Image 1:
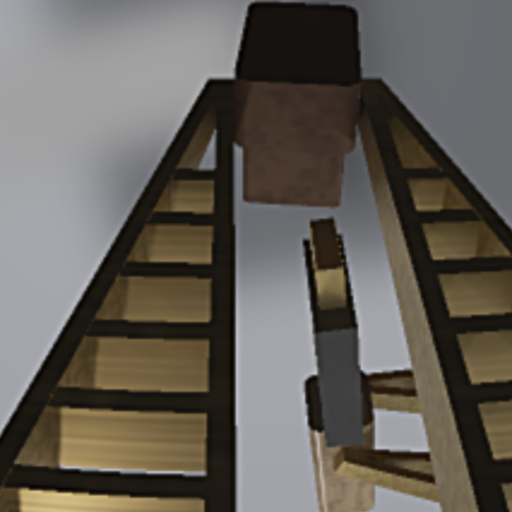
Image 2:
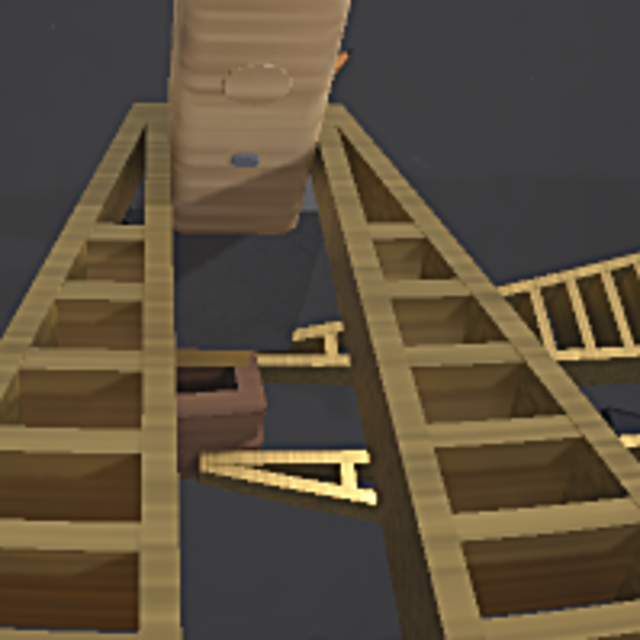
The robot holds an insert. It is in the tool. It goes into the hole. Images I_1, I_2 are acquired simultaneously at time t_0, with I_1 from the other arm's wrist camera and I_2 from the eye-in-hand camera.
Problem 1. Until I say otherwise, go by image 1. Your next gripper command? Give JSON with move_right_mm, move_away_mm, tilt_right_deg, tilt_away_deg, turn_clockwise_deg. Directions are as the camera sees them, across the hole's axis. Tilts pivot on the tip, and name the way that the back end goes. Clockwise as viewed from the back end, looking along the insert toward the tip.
{"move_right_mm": -6.8, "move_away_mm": -1.9, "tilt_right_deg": -7, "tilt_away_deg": -5, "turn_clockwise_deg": -7}
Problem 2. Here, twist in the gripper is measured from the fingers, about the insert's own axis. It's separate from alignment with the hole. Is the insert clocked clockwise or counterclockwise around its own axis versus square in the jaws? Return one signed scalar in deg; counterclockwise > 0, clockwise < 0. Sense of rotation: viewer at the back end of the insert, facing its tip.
-0.1
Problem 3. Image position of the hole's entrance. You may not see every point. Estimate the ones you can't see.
(294, 162)
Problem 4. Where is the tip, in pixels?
(325, 243)
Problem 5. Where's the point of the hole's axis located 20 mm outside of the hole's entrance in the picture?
(289, 248)
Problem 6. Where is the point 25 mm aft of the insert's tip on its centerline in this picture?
(332, 325)
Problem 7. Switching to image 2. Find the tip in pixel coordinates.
(204, 354)
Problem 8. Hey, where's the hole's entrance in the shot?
(194, 378)
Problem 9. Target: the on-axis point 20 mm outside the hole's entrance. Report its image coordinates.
(208, 319)
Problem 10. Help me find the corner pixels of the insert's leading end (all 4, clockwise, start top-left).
(163, 340), (244, 341), (245, 367), (163, 366)
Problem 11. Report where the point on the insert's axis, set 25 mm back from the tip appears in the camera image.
(215, 286)
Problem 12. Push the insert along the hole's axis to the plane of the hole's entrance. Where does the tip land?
(190, 410)
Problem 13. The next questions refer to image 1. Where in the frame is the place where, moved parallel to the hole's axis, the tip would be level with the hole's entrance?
(333, 158)
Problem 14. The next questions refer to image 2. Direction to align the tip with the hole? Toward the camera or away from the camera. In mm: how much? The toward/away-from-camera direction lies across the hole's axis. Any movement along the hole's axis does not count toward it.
7.0 mm away
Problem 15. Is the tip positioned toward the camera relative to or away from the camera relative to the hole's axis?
Toward
